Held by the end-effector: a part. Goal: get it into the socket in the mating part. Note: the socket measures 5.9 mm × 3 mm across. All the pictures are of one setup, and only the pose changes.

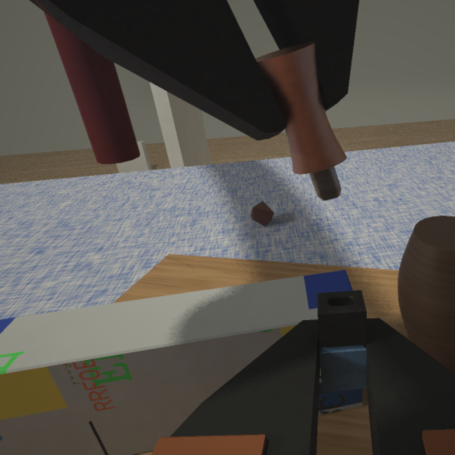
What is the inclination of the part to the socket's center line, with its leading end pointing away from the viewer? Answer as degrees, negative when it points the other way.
+16
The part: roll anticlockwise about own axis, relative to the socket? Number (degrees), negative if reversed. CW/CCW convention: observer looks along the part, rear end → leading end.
-2

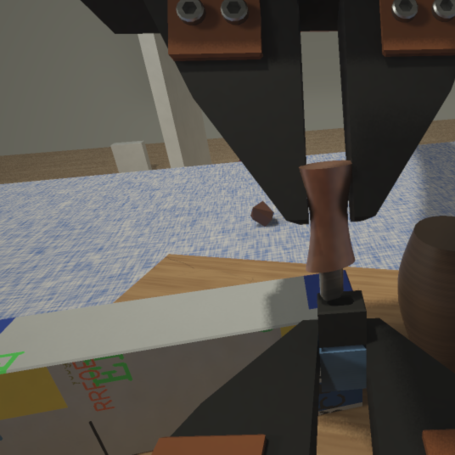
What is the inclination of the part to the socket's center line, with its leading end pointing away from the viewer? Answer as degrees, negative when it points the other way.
0
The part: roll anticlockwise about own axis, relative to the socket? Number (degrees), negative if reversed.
+19

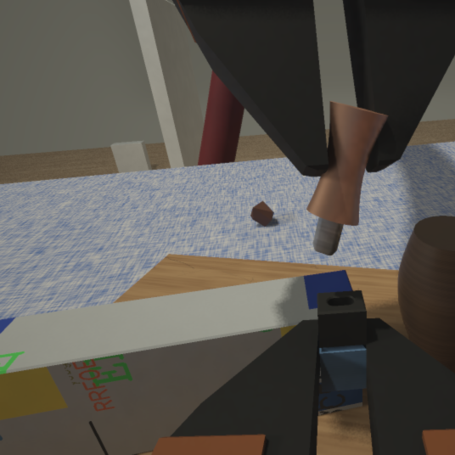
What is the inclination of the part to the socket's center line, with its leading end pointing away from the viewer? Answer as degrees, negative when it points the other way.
0
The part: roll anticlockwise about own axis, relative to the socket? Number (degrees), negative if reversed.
-19

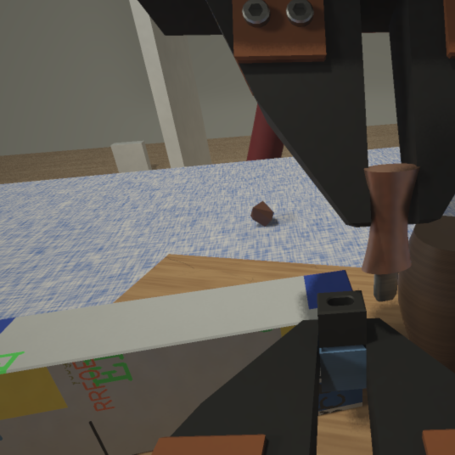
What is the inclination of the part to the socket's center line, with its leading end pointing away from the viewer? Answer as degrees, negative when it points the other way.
+2
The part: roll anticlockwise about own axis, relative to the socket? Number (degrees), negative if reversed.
+10

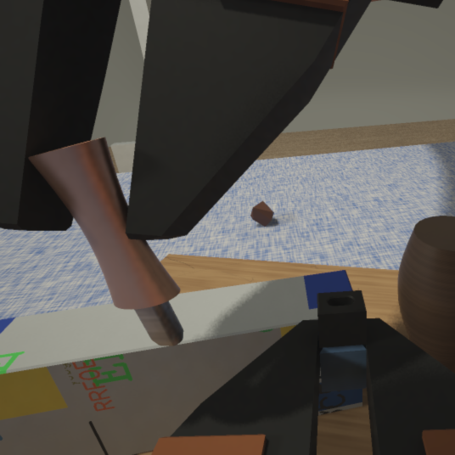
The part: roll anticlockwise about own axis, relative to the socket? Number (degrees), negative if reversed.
-20

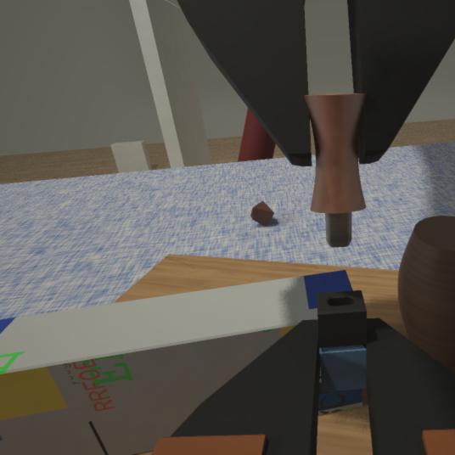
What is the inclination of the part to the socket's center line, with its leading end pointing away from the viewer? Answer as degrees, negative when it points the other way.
0
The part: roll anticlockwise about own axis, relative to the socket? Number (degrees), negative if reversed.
0

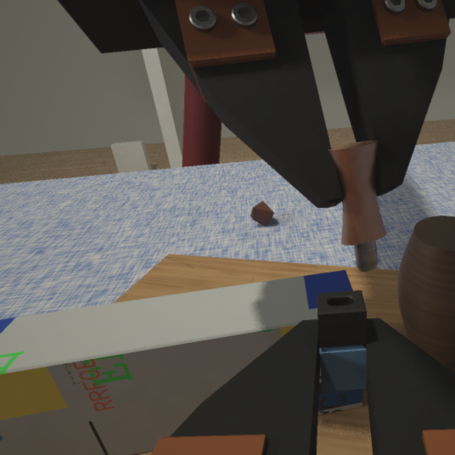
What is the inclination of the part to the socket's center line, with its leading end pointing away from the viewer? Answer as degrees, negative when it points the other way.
-1
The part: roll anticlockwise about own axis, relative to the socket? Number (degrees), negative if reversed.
+13

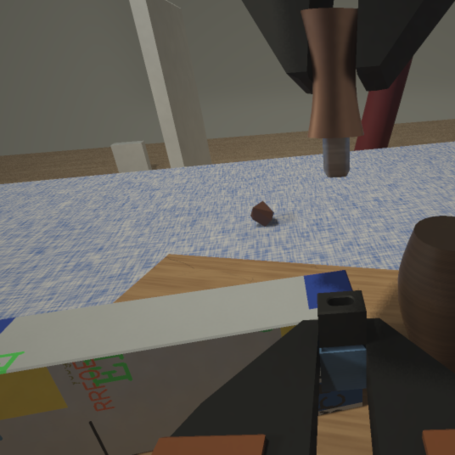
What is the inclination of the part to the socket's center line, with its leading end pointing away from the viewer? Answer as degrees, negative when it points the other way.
0
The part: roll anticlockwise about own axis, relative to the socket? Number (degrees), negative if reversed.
+1
